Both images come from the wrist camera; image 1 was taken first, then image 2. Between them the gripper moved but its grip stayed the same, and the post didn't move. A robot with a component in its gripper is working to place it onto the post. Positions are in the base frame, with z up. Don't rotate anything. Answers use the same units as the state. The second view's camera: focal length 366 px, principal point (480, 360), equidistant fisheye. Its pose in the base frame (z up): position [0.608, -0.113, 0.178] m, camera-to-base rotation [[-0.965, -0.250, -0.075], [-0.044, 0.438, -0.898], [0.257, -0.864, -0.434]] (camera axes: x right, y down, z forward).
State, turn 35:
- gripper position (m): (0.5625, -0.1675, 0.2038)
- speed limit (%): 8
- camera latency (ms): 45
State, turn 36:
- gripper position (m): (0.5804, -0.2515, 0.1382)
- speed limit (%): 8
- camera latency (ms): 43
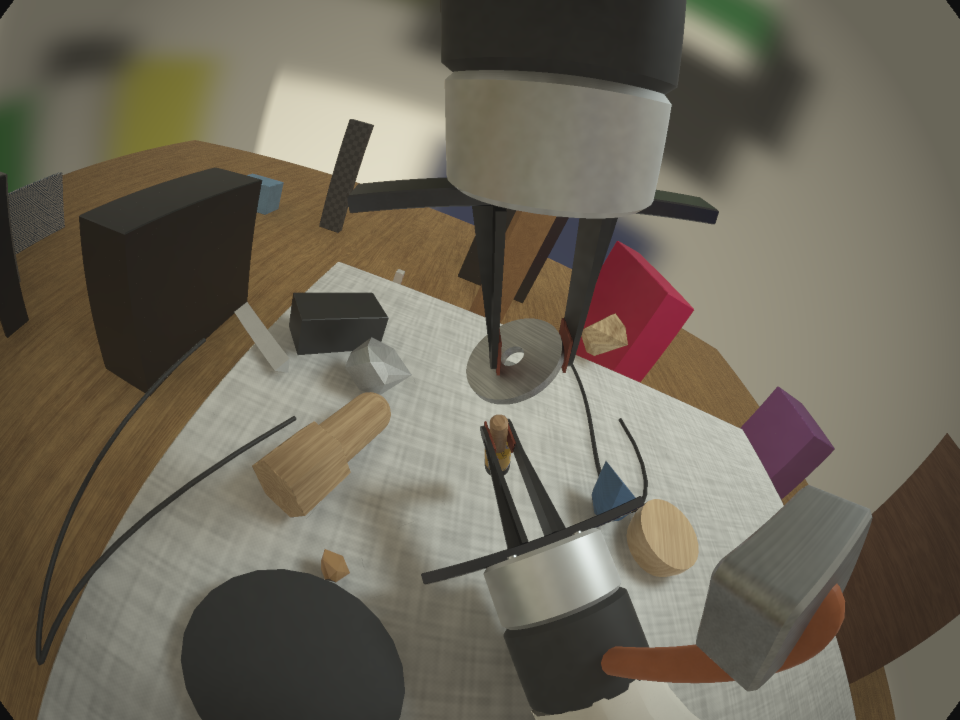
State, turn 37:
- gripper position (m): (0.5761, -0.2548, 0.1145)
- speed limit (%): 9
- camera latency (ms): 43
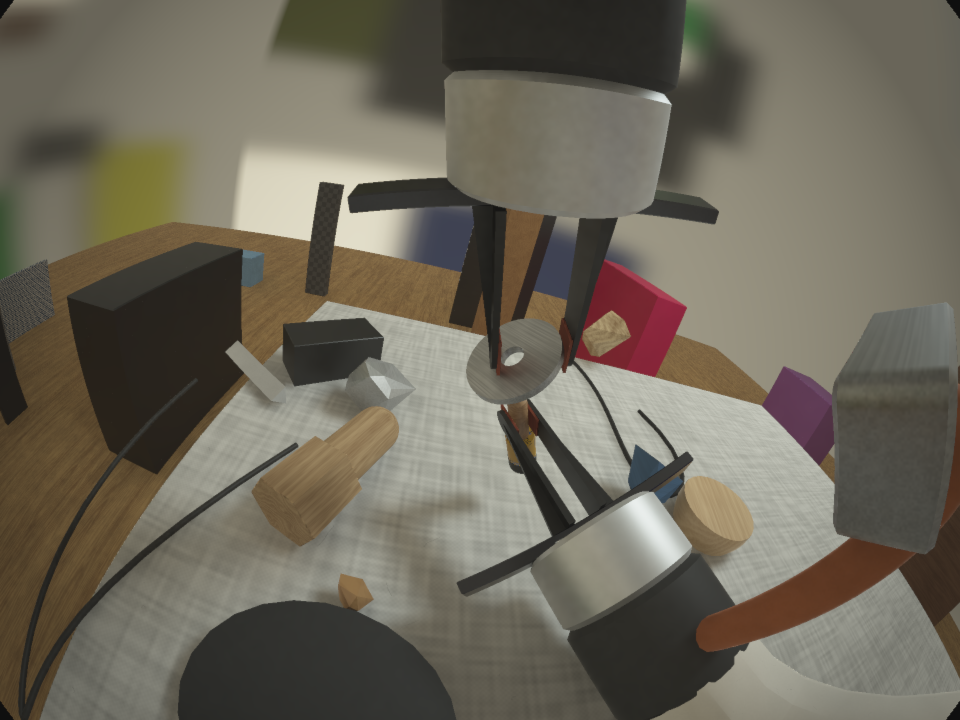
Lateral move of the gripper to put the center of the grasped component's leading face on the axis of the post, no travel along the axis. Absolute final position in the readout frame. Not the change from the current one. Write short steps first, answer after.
Now at (0.5761, -0.2548, 0.1145)
Move by (0.0012, -0.0006, -0.0003)
x: 0.5761 + 0.0012 = 0.5773
y: -0.2548 - 0.0006 = -0.2554
z: 0.1145 - 0.0003 = 0.1142
Answer: (0.5773, -0.2554, 0.1142)
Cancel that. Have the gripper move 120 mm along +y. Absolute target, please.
(0.5761, -0.1348, 0.1145)
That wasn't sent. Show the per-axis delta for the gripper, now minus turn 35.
(0.0136, -0.0873, -0.0893)
